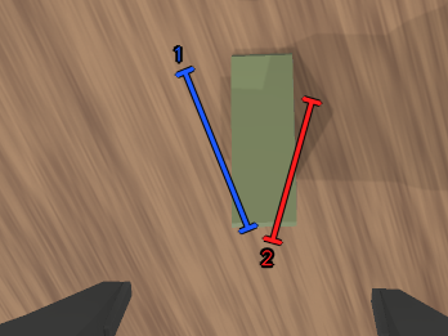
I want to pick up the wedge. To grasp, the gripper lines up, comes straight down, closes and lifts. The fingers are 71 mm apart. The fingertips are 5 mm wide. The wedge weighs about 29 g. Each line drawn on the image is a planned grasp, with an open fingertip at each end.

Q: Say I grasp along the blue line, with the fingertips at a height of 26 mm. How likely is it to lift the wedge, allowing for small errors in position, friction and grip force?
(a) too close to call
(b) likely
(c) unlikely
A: c
